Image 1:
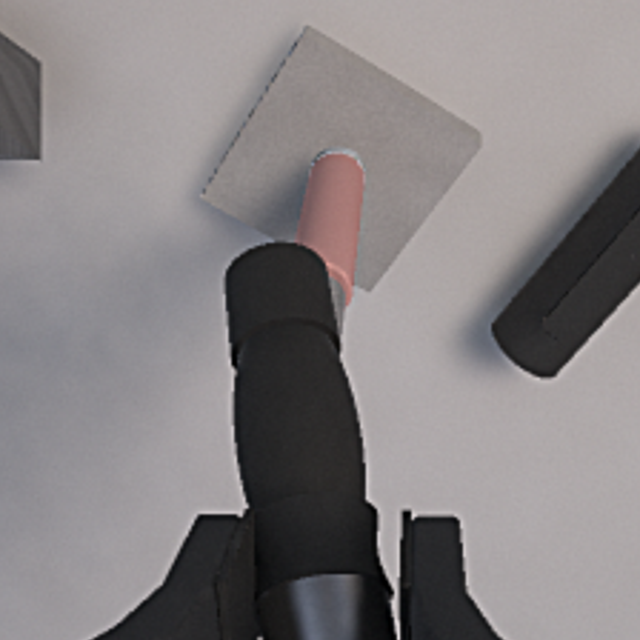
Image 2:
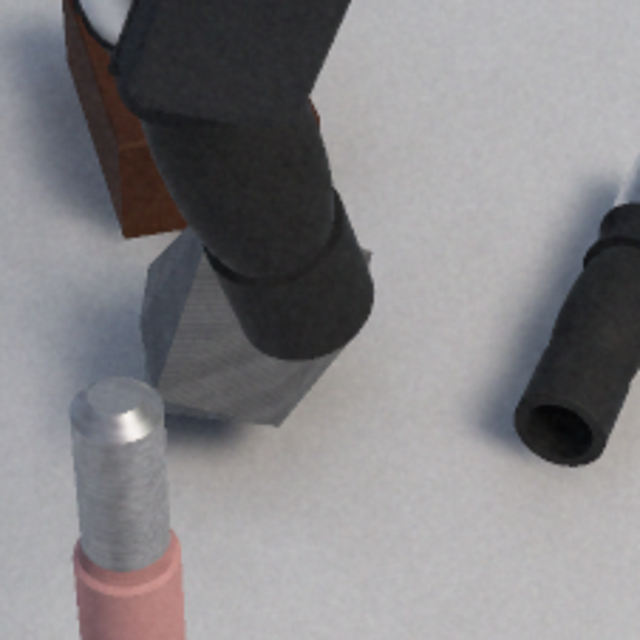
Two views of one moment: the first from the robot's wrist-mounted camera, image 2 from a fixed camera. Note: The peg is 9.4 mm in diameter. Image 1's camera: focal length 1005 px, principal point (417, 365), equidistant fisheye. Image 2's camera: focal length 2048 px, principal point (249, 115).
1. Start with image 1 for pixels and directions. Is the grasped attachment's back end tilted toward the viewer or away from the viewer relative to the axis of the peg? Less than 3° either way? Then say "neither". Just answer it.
away

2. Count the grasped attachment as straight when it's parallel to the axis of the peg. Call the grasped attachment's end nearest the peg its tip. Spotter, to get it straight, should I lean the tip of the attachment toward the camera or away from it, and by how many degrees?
Away from the camera, 14°

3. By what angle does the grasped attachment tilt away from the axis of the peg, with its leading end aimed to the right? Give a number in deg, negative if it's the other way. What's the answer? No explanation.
-14

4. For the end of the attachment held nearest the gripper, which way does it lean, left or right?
right

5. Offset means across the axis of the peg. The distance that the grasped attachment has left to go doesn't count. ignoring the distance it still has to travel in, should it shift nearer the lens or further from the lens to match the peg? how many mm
further from the lens, 18.8 mm
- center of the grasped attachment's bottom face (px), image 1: (275, 277)
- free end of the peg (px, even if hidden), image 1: (306, 369)
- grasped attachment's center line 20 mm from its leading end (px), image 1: (292, 398)
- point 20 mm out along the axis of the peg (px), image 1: (293, 457)
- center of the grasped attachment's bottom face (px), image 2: (306, 302)
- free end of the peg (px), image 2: (115, 395)
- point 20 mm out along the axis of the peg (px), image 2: (103, 238)
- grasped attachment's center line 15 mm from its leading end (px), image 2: (268, 214)
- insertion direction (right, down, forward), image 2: [0.02, 0.81, 0.58]
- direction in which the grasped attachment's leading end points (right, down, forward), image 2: [0.26, 0.62, 0.74]
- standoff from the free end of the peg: 6.6 mm
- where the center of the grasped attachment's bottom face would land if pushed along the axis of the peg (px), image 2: (306, 352)
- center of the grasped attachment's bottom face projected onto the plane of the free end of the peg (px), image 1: (281, 253)
